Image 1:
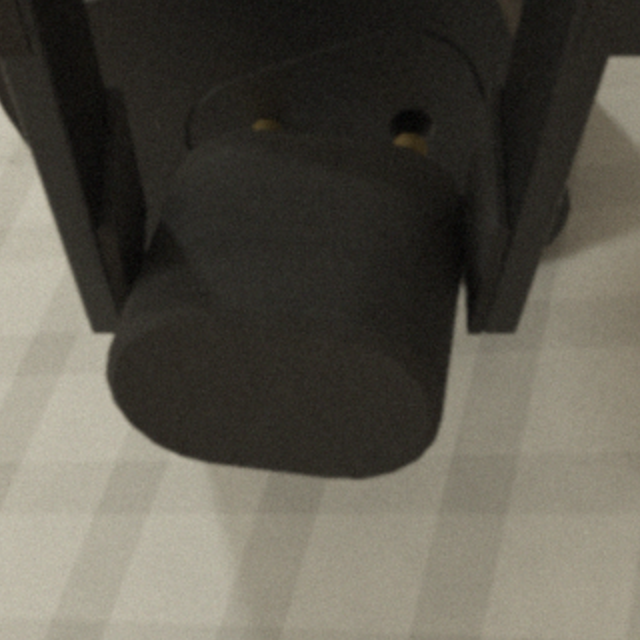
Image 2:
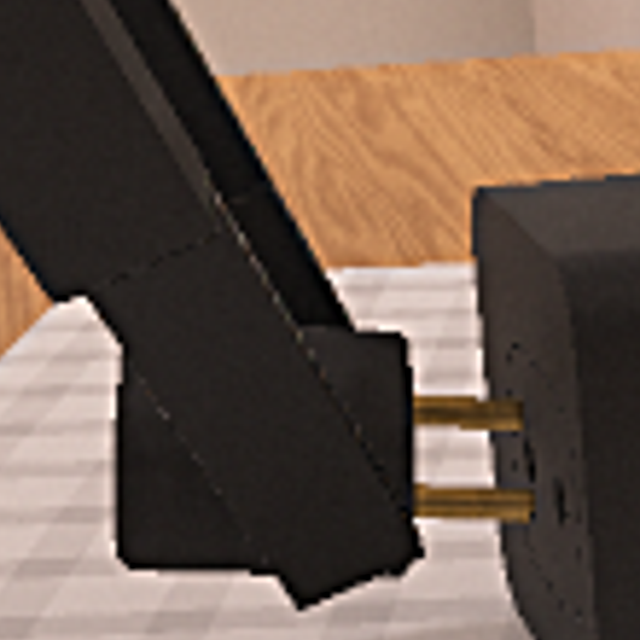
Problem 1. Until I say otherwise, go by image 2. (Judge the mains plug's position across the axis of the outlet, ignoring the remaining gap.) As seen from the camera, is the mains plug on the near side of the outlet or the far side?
near
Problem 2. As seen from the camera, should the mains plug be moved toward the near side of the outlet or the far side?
far
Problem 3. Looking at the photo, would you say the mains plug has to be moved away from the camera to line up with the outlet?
Yes
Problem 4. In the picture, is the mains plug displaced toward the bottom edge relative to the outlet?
No
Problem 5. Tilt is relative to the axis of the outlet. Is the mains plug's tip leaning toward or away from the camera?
It's leaning toward the camera.
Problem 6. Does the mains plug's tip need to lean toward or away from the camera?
It needs to lean away from the camera.
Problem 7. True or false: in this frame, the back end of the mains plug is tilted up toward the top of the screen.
True
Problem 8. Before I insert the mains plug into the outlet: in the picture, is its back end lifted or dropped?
Lifted
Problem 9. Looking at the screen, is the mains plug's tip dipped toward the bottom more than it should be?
Yes
